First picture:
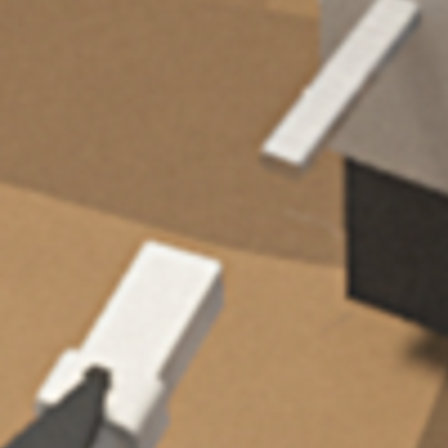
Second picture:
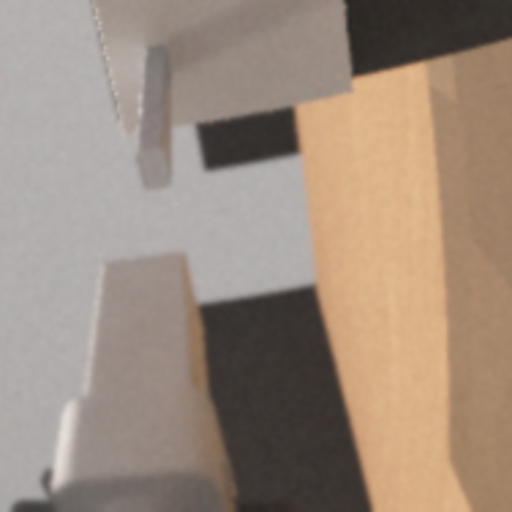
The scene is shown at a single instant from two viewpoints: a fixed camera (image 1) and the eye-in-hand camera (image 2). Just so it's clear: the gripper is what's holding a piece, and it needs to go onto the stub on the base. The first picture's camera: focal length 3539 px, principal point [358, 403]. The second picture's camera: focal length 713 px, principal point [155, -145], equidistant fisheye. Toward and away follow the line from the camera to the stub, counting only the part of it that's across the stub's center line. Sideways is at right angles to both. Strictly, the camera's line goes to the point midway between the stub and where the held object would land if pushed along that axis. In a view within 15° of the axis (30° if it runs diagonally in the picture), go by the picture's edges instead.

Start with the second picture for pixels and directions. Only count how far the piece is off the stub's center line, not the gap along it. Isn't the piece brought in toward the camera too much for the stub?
No

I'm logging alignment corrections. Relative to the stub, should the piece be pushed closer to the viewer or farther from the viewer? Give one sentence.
It should be pushed closer to the viewer.

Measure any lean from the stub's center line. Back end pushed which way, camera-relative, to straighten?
Away from the camera.

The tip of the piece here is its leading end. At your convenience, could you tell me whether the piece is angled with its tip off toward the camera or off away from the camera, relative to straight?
Away

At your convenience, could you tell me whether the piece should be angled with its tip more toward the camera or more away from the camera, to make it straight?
Toward
